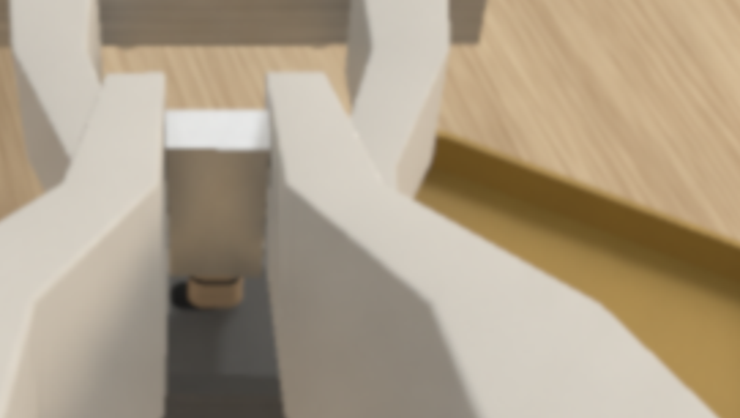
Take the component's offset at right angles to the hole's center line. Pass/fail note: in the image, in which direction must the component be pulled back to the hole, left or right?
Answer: Left
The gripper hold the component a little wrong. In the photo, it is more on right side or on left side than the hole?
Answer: Right side
